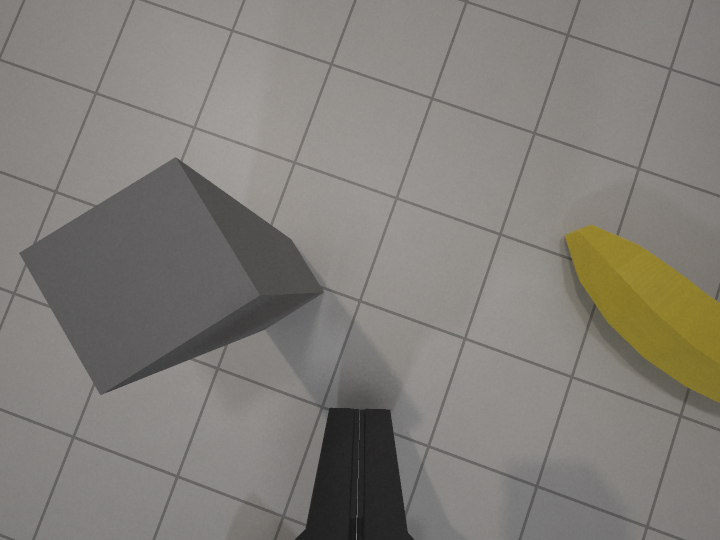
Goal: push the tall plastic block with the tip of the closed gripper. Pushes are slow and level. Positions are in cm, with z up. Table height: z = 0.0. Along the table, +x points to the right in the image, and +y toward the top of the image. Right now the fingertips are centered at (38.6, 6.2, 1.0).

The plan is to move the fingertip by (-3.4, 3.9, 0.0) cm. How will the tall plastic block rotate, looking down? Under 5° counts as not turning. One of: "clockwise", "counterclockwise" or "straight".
clockwise

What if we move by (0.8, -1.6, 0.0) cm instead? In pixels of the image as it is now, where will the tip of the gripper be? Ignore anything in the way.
(381, 472)

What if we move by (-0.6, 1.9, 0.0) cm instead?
(343, 371)

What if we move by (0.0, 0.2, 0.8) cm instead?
(359, 428)
